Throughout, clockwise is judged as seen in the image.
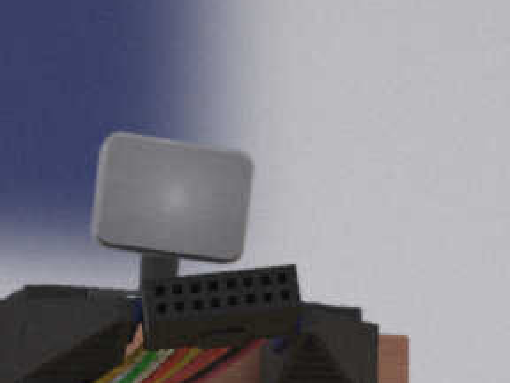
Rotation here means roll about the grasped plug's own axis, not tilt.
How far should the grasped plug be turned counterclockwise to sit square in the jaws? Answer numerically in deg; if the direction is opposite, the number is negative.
-9
